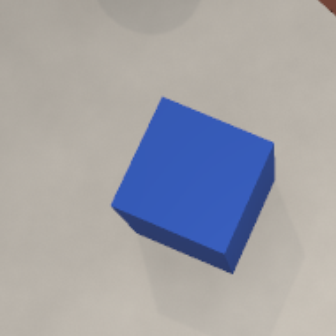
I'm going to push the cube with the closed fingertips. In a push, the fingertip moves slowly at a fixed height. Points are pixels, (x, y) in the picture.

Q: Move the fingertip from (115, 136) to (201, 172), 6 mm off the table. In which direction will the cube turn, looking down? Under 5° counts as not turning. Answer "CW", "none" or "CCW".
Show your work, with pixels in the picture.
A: In the picture, it goes mostly right.
The center of mass is at (200, 191). Projected to the push's height, it's at (204, 203).
The push's line passes above the center of mass.
Pushing right, above the center of mass, turns it clockwise.
Answer: CW
